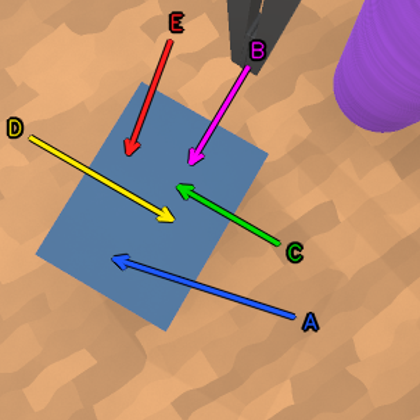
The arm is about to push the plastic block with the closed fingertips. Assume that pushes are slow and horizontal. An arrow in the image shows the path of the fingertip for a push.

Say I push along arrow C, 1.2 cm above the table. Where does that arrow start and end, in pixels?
From [277, 243] to [179, 187]

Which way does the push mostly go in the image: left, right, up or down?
left

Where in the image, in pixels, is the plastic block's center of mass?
[159, 210]

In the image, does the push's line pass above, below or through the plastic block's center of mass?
Above it

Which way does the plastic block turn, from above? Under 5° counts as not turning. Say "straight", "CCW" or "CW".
CCW
